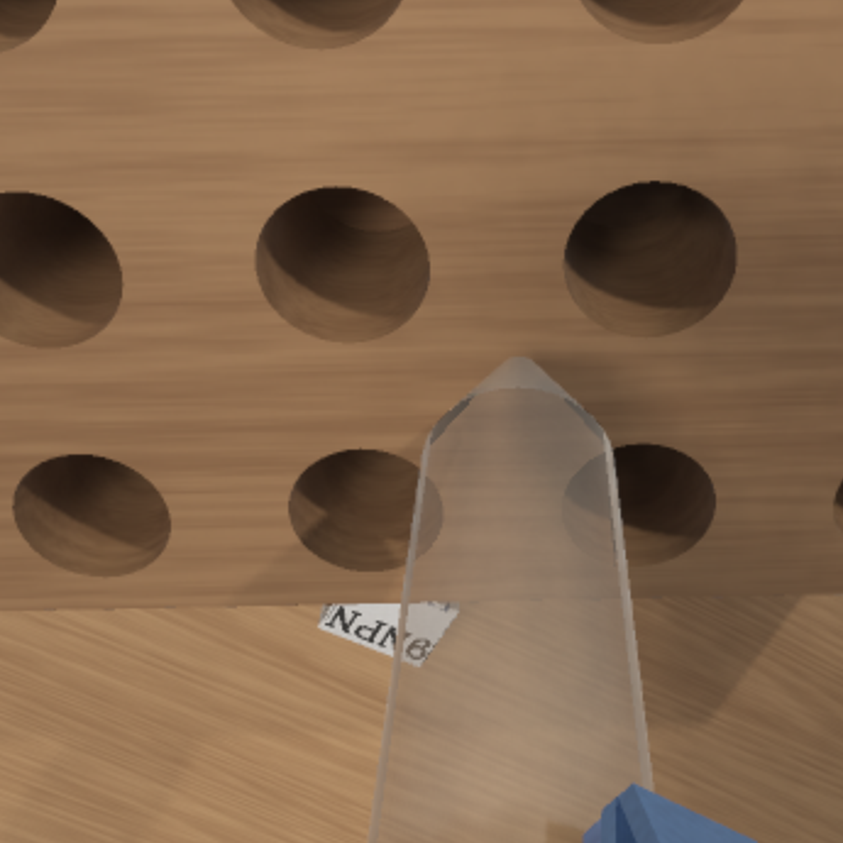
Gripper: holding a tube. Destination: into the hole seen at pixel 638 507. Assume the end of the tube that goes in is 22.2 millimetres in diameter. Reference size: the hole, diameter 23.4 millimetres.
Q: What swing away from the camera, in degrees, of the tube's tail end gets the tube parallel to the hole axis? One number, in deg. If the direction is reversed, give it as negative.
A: -1

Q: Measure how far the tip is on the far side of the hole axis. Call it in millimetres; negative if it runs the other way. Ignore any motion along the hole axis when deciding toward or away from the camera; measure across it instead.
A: -31

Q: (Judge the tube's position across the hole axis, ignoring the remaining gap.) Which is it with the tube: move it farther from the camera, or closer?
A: Move it farther from the camera, 31 mm.

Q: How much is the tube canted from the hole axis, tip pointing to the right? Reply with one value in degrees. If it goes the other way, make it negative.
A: 1

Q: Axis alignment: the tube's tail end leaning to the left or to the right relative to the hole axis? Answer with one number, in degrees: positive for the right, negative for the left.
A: -1
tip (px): (518, 374)
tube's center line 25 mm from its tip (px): (517, 496)
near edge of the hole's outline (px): (633, 444)
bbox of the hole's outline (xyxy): [562, 444, 715, 566]
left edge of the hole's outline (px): (562, 515)
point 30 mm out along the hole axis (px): (665, 659)
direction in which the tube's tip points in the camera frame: [0.00, -0.46, 0.89]
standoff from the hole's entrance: 9 mm
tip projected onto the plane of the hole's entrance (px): (517, 340)
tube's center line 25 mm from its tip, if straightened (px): (521, 494)
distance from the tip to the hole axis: 35 mm
